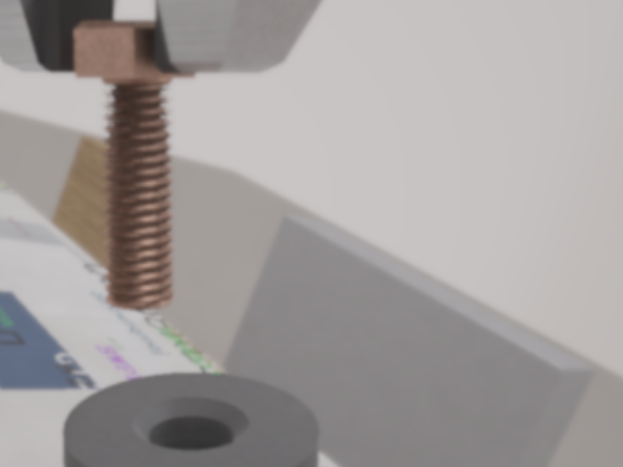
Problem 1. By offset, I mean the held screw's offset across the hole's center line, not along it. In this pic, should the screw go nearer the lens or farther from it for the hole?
Nearer
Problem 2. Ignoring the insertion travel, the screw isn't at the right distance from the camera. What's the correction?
Bring it closer to the camera.
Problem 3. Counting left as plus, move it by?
-4.4 mm
